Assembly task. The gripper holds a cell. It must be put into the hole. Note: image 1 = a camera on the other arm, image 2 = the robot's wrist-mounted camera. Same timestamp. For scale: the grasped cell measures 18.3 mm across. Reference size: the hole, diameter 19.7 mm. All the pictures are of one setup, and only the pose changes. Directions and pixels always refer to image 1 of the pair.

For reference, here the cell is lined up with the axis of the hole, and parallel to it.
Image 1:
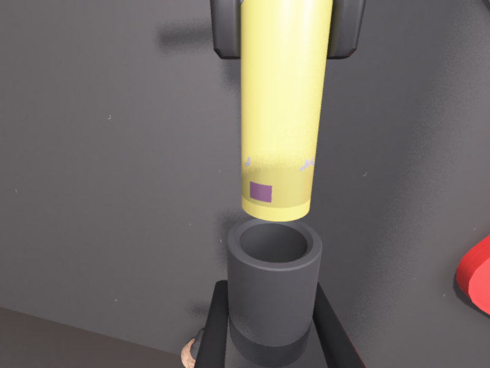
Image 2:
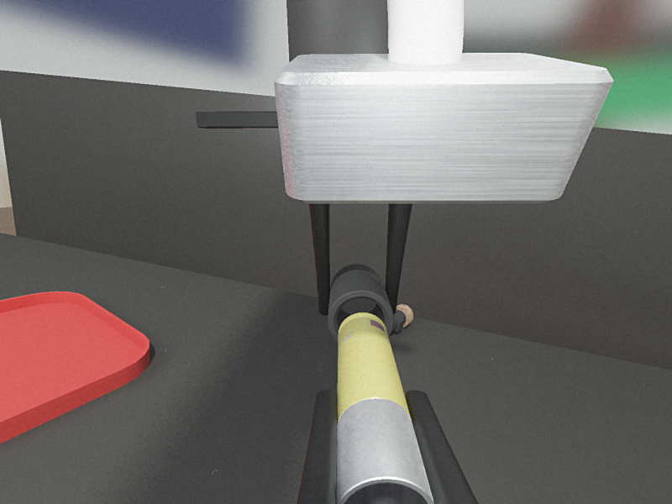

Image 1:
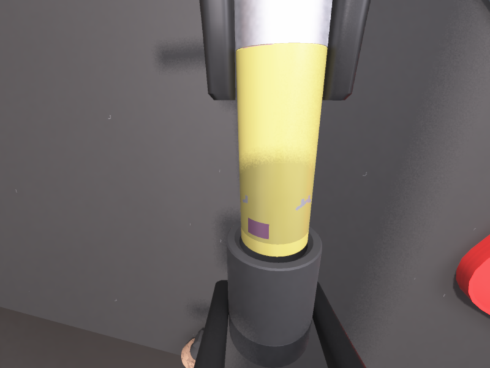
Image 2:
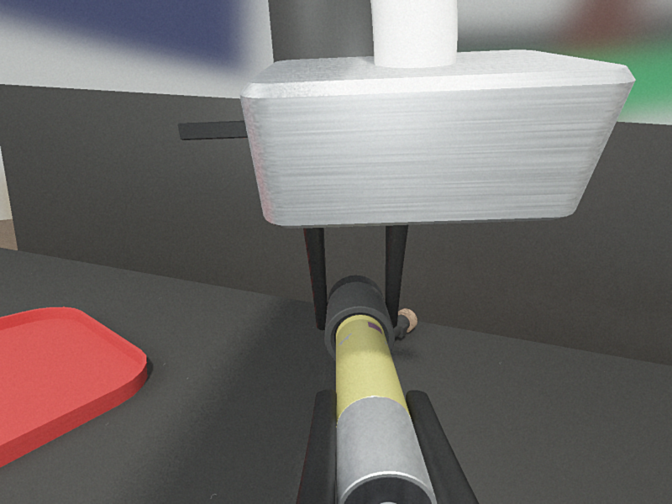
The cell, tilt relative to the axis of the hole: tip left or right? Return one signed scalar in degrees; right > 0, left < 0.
1

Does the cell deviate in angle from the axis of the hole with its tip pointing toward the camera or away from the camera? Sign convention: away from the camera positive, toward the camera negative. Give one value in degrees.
2

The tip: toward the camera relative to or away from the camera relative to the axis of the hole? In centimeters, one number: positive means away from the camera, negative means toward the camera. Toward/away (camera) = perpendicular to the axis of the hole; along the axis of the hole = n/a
-0.2
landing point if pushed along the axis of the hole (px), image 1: [273, 240]
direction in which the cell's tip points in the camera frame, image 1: [0.02, 0.92, 0.39]
